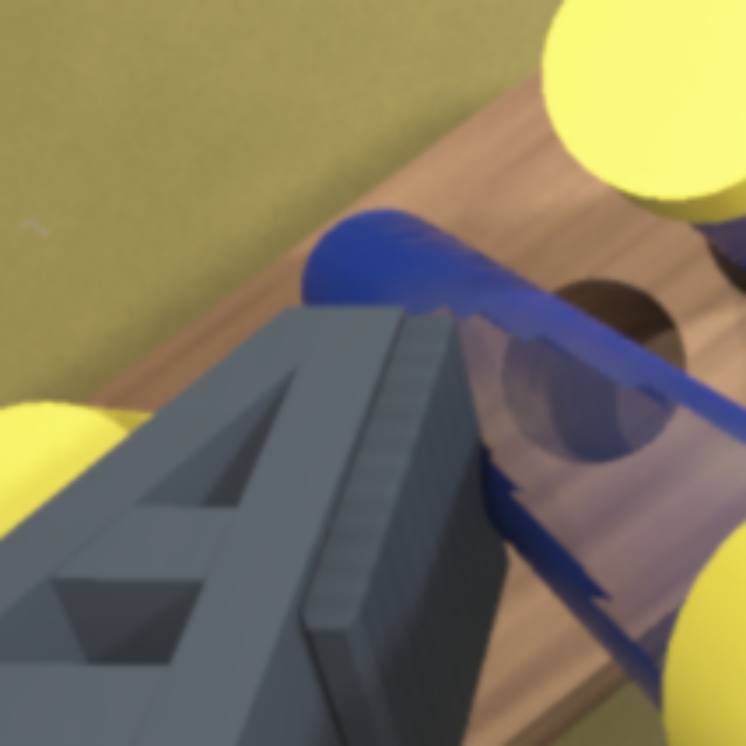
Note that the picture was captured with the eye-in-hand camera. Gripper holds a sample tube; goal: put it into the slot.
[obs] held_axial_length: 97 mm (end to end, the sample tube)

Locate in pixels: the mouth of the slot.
(594, 370)

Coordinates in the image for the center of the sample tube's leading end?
(378, 282)

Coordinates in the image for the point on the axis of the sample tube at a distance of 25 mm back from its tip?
(452, 341)

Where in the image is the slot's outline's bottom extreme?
(589, 464)

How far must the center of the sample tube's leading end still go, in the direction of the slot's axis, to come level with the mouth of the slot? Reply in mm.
Unclear from nearly end-on: roughly 0 to 8 mm. A side view would settle it.

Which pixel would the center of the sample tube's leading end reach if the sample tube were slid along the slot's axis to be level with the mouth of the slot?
(402, 290)

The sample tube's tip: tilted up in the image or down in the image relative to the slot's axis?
Up

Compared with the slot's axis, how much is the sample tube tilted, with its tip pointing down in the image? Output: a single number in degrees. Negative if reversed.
-14

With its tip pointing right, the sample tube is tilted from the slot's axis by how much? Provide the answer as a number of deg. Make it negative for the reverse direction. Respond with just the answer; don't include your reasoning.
-27

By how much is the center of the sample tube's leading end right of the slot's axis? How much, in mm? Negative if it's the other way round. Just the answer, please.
-14.4

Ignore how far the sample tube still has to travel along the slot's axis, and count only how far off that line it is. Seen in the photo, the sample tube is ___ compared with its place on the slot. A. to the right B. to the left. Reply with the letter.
B

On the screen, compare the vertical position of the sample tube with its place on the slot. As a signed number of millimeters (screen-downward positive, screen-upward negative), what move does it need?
+5.9 mm

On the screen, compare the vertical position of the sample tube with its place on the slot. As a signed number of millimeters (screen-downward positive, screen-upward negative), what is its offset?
-5.9 mm
